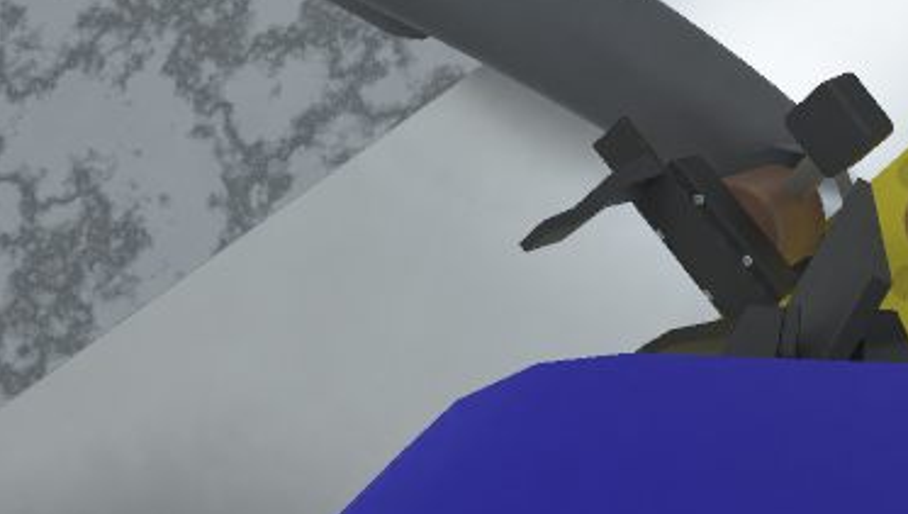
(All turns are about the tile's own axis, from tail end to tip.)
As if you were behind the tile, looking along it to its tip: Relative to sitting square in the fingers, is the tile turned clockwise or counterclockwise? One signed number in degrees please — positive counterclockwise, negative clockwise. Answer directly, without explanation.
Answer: -27
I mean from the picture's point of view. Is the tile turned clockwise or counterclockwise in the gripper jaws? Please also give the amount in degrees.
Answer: clockwise, 27°
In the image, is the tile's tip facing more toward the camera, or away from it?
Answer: away
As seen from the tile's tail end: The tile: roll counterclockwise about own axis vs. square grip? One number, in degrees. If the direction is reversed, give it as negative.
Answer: -27
